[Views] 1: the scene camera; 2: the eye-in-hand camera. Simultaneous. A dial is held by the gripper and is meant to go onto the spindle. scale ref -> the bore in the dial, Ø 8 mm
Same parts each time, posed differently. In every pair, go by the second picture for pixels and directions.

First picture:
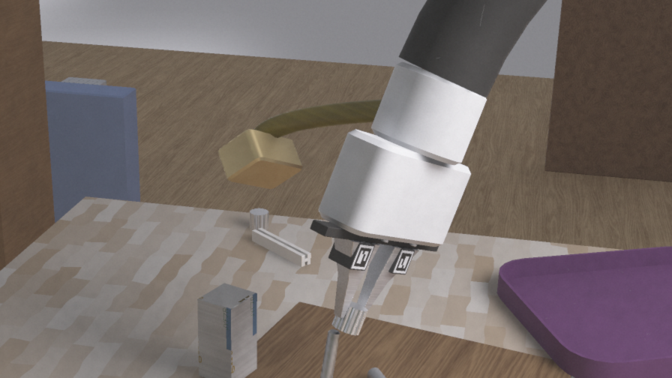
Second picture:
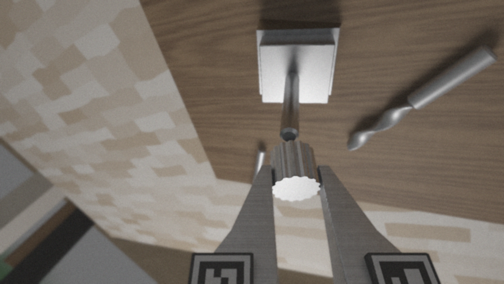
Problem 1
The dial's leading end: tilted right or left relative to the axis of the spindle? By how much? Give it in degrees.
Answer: left, 7.4 degrees

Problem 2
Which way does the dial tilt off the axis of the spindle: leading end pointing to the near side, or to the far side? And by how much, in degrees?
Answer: near side, 9.0 degrees

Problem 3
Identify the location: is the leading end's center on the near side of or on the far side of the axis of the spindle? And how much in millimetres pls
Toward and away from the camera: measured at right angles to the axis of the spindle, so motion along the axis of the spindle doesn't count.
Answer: far side, 7 mm
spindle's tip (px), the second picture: (289, 137)
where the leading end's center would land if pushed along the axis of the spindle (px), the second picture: (291, 149)
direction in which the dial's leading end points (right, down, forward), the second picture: [0.00, -0.77, 0.64]

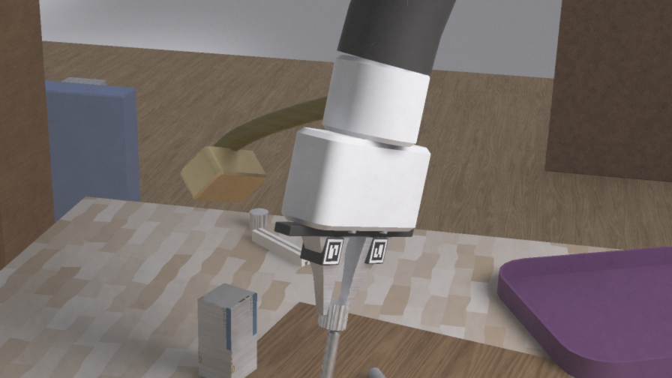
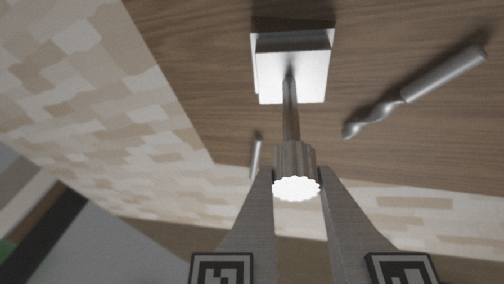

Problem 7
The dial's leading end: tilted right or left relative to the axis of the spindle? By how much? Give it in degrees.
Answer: 0.0 degrees

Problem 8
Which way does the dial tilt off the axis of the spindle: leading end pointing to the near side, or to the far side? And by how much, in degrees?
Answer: 0.0 degrees

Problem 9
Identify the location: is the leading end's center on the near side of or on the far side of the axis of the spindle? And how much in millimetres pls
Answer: near side, 2 mm
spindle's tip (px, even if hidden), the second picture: (292, 153)
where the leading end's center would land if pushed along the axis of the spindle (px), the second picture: (293, 150)
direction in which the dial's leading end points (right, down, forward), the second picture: [0.06, -0.77, 0.64]

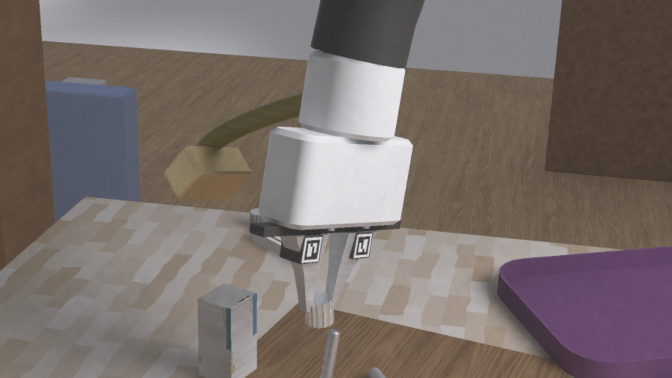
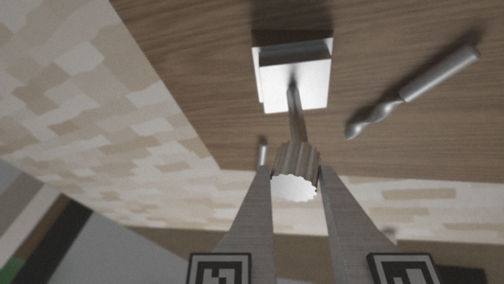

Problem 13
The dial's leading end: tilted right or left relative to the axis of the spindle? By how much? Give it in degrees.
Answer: right, 14.9 degrees

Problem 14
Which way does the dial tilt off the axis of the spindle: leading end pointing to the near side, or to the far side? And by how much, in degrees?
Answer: far side, 4.8 degrees

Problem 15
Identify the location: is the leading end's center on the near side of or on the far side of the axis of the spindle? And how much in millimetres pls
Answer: near side, 10 mm
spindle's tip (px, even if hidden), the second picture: (303, 162)
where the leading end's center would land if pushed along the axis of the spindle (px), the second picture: (297, 149)
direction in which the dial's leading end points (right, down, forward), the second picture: [0.27, -0.73, 0.63]

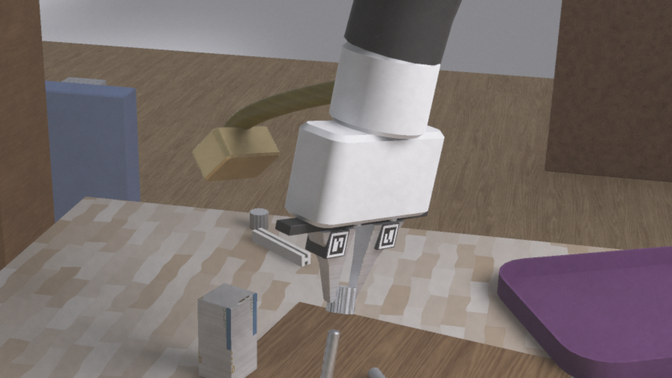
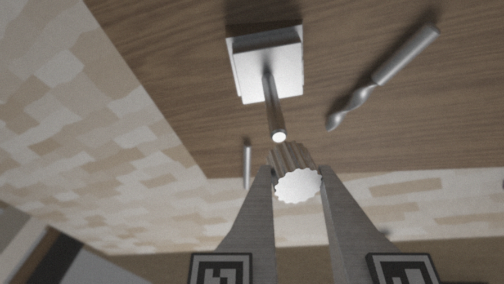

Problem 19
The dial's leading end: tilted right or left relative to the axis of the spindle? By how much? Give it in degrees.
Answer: left, 7.3 degrees

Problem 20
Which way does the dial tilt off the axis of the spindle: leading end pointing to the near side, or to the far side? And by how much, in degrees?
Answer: far side, 6.9 degrees

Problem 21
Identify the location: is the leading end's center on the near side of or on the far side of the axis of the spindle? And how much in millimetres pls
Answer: far side, 1 mm
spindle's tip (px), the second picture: (279, 137)
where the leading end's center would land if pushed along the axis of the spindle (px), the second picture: (282, 137)
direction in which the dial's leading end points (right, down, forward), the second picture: [-0.16, -0.59, 0.79]
